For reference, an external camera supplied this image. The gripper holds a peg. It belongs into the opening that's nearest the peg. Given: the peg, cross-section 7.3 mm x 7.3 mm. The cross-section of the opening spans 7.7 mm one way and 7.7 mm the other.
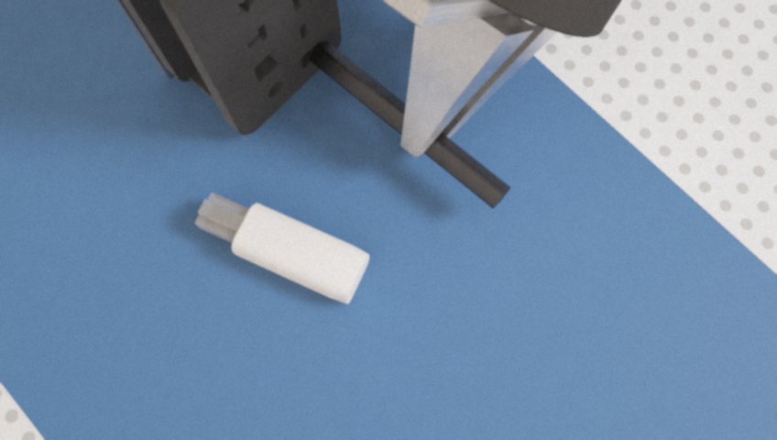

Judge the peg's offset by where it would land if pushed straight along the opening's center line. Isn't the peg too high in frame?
Yes
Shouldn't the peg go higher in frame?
No
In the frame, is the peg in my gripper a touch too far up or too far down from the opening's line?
up
